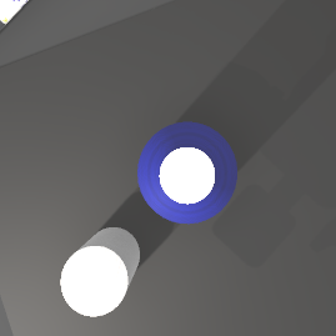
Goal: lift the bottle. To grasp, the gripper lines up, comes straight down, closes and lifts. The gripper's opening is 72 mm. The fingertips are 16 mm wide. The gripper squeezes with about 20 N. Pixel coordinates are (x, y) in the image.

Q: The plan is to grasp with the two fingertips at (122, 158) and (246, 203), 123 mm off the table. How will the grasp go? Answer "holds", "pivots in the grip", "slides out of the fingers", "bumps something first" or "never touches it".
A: holds
